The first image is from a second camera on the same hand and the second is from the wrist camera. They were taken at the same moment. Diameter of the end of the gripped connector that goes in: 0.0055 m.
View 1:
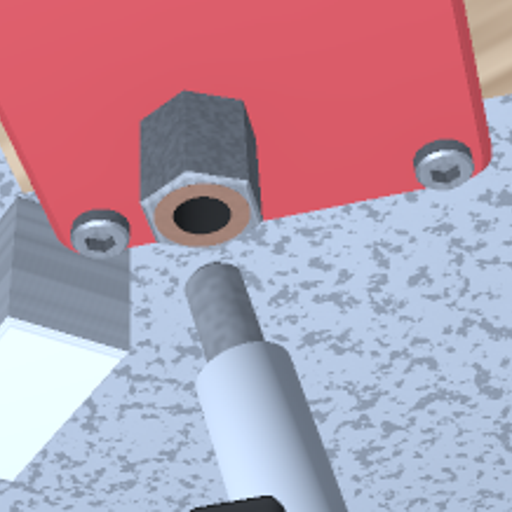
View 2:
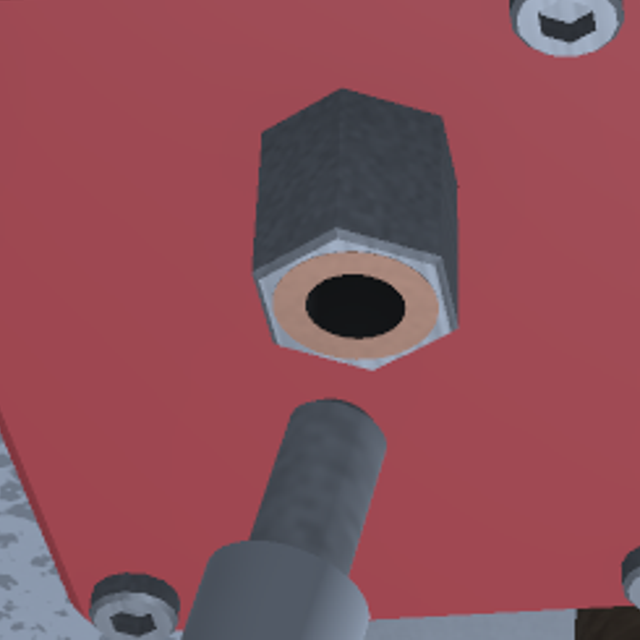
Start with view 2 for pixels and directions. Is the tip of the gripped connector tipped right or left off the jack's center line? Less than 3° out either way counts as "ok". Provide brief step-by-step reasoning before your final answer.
Tip at (341, 421)
10 mm back along its center line: (292, 577)
If it were straight, that would be at (335, 583)
The difference has a component of 44.0 px left
At about 19.34 px/mm, that's 44.0 / 19.34 = 2.3 mm
Its tail end leans asin(2.3 / 10) = 13° that way, so its tip points right
Answer: Right

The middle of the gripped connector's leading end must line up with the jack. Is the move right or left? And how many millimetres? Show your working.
Tip at (341, 421), jack at (355, 306)
Gap along the axis ≈ 7.6 mm
Pushed straight in, it lands at (345, 310)
Its miss has a component of 9.6 px left
Scale that way ≈ 17.54 px/mm
Offset = 9.6 / 17.54 = 0.5 mm
Answer: 0.5 mm right

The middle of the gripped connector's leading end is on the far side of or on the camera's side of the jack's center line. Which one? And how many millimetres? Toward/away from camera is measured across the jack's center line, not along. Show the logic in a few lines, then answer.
View 2: tip at (341, 421), jack at (355, 306)
View 1: tip at (210, 276), jack at (202, 215)
Let g be the gap along the axis, d the offset away from view 2's camera, and s the offset to the right in view 2
s ≈ -0.5 mm
In view 2 it looks 6.2 mm out along the axis: 0.78 g + 0.63 d = 6.2
In view 1 it looks 5.6 mm out along the axis: 0.78 g - 0.63 d + 0.01 s = 5.6
Solving: g = 7.6 mm, d = 0.5 mm
Answer: 0.5 mm to the far side
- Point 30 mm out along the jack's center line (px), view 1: (214, 507)
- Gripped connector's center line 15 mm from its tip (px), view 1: (256, 413)
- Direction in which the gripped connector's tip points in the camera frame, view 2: [0.30, -0.58, 0.76]
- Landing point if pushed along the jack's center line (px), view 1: (207, 212)
